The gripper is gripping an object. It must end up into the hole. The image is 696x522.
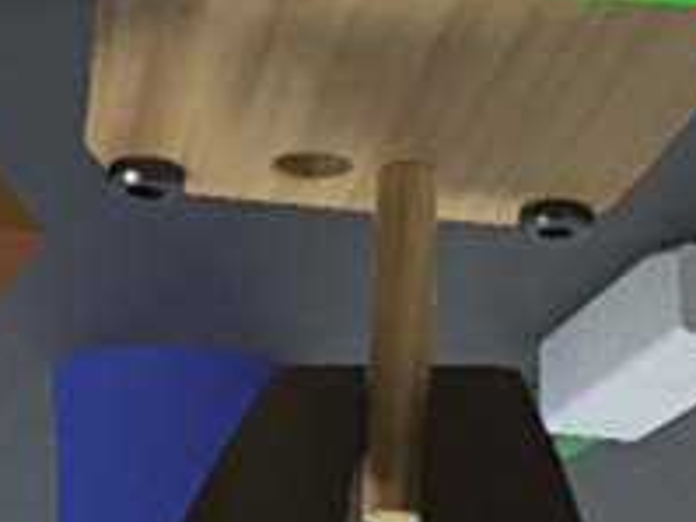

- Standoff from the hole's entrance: 0.2 mm

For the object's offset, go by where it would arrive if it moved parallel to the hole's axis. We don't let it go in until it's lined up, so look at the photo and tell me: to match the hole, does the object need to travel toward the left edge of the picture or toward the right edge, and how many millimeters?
Toward the left edge, 8.1 mm
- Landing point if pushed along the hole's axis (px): (407, 170)
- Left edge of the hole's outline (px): (273, 166)
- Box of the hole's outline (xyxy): [273, 153, 352, 183]
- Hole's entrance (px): (313, 168)
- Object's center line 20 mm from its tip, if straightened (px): (400, 396)
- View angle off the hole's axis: 68°
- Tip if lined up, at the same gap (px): (312, 170)
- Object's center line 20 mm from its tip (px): (400, 396)
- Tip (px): (407, 171)
